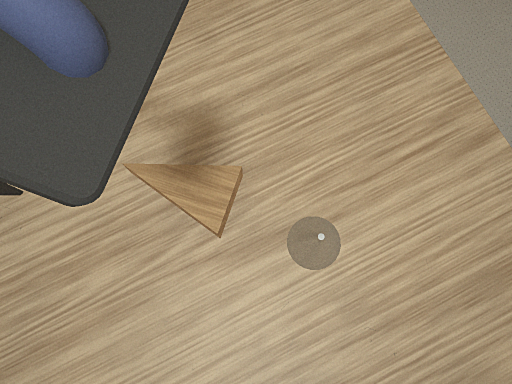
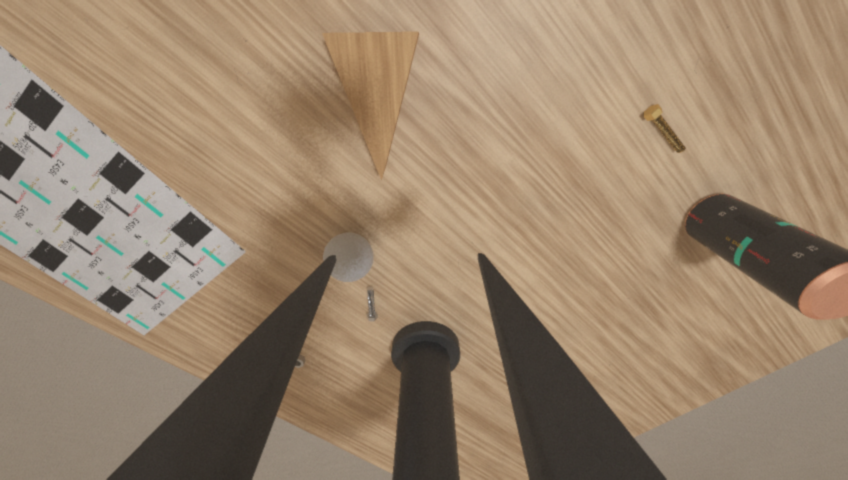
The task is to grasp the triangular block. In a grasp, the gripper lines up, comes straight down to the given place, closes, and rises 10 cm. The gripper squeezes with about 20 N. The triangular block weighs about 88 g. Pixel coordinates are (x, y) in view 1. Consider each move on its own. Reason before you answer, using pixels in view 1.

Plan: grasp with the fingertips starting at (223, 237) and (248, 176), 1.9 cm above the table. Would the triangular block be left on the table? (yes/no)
Way in: clear.
Between the pads: nothing. They close 0.2 cm to the side of it.
Answer: yes

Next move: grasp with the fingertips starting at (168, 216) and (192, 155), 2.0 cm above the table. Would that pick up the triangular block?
Way in: clear.
The fingers overlap it by 1.7 cm from their tips.
Width at the pads: 3.7 cm
Once gripped, the pads press on it about 15° from head-on.
Weight: about 88 g
Center of mass: (195, 191), 1.6 cm horizontally from the middle of where it's gripped
The pads can hold that.
Answer: Yes.

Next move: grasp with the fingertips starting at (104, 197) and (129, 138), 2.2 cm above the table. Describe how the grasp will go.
Way in: clear.
Between the pads: nothing. They close 0.7 cm to the side of it.
Answer: The fingers miss it, and close on air.
